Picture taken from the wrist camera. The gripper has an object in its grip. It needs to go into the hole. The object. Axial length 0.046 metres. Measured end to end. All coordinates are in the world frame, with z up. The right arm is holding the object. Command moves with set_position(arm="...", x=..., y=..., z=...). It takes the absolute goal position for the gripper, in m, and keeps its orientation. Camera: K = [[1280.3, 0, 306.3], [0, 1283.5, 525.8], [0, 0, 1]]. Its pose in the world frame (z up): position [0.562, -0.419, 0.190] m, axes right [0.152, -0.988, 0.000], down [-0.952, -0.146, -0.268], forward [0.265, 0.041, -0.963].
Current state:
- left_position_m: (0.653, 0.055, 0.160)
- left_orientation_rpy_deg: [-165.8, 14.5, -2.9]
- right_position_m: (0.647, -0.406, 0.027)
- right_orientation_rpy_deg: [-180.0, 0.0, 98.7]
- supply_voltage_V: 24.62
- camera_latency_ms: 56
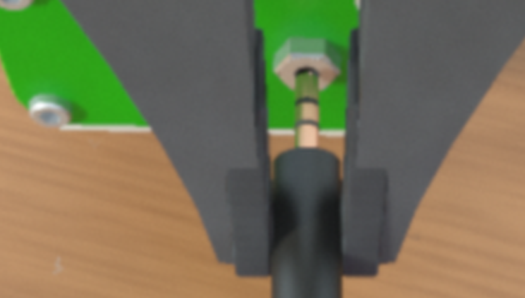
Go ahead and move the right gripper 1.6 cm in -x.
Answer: set_position(arm="right", x=0.631, y=-0.406, z=0.027)
